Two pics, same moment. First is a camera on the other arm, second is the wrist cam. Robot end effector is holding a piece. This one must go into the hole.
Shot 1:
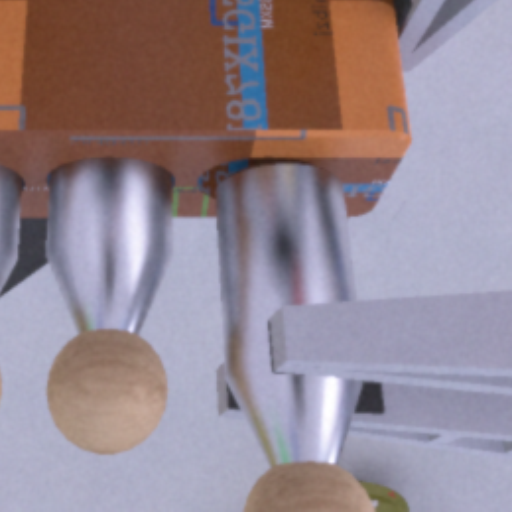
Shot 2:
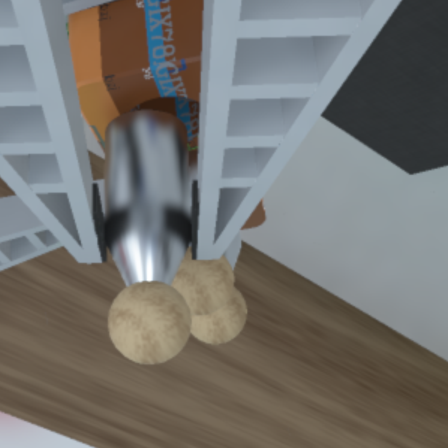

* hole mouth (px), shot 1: (261, 182)
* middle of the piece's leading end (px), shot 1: (278, 187)
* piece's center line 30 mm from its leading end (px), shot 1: (305, 482)
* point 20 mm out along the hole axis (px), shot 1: (272, 363)
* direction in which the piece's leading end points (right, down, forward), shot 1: [-0.02, -0.85, 0.53]
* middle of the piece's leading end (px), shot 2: (146, 131)
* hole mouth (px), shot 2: (167, 122)
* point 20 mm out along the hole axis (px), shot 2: (177, 226)
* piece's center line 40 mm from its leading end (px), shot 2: (150, 360)
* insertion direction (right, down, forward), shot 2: [-0.08, -0.89, 0.45]
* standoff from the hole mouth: 2.0 mm
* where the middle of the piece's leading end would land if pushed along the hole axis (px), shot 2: (145, 121)
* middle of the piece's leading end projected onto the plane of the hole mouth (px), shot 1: (277, 170)
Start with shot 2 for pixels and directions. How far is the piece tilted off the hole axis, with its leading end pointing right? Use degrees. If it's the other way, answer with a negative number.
+3
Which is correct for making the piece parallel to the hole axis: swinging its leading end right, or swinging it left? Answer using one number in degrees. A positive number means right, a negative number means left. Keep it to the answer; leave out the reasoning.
-3
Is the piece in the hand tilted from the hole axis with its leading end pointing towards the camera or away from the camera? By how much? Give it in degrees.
0°
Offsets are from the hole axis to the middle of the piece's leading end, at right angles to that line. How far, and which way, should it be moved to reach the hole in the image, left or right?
3.7 mm right
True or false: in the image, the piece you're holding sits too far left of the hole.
True
